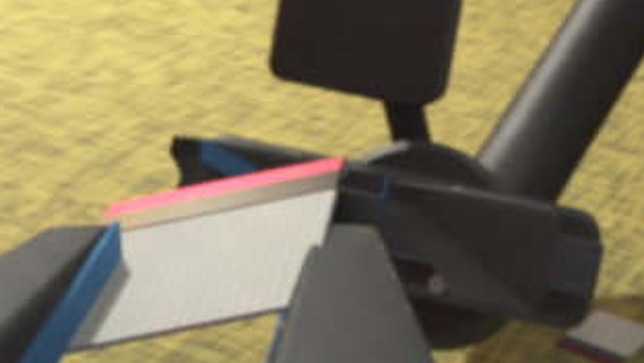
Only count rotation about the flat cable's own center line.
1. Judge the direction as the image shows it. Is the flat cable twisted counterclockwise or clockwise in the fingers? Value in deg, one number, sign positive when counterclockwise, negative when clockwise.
12

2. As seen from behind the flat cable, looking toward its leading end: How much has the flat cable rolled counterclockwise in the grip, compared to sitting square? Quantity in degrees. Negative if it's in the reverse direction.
12

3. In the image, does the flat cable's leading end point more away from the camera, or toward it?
Away
